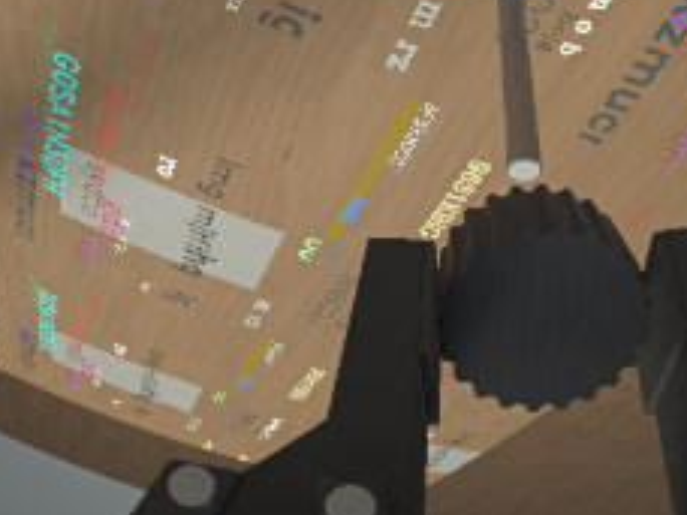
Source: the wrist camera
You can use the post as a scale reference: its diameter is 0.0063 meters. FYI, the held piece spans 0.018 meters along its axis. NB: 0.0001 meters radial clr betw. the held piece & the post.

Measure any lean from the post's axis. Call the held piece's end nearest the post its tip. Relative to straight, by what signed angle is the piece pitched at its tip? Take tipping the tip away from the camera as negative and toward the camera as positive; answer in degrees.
-32°

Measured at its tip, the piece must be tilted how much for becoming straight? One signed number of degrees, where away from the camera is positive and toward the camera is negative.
-32°

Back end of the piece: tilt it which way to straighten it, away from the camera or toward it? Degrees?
Away from the camera, 32°

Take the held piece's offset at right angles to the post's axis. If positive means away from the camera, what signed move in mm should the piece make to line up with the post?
+5 mm

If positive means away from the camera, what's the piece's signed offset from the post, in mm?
-5 mm

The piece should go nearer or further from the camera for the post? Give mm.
Further, 5 mm.

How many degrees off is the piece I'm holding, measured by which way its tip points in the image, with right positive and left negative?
-4°
